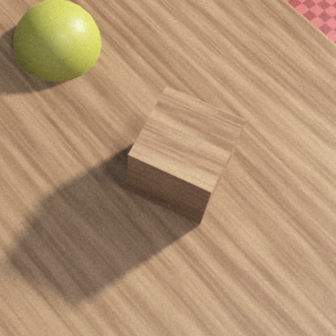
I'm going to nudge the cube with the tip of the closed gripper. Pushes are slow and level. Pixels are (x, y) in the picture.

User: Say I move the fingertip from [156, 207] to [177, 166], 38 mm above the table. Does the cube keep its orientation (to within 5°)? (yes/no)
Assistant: yes
